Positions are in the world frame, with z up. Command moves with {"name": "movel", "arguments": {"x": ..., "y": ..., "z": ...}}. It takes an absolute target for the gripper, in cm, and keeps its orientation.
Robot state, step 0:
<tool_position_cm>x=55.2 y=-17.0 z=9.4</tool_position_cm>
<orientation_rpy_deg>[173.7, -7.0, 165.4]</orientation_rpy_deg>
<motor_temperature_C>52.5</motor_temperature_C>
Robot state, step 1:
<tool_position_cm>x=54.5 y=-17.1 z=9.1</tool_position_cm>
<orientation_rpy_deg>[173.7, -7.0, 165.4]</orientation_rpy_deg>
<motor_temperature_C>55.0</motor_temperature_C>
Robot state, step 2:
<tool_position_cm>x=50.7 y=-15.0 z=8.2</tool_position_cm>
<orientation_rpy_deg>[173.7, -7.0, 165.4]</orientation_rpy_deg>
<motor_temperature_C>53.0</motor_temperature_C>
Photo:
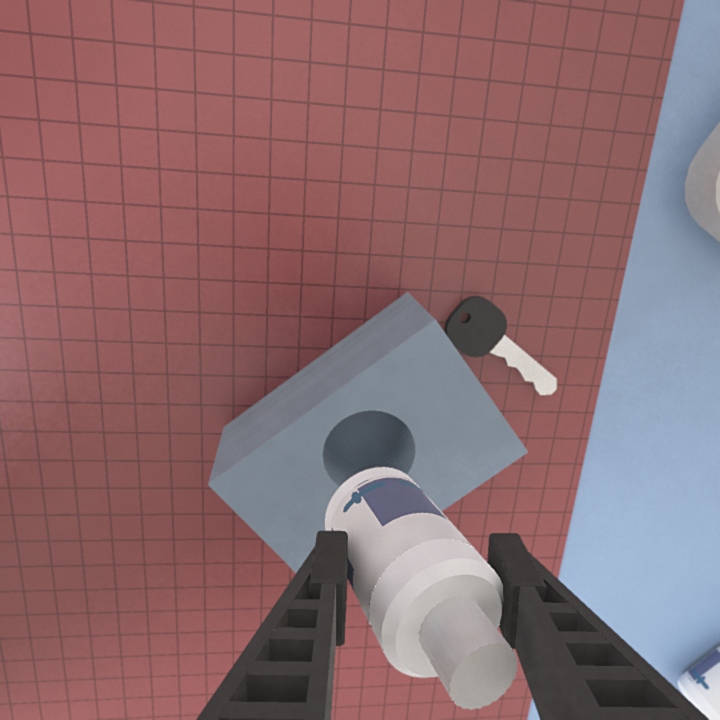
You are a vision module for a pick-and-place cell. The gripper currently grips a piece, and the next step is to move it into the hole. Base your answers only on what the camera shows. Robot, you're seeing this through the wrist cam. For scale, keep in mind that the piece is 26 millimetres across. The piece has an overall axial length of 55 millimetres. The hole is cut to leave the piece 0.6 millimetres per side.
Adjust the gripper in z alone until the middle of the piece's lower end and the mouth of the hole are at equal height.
{"name": "movel", "arguments": {"x": 50.7, "y": -15.0, "z": 6.1}}
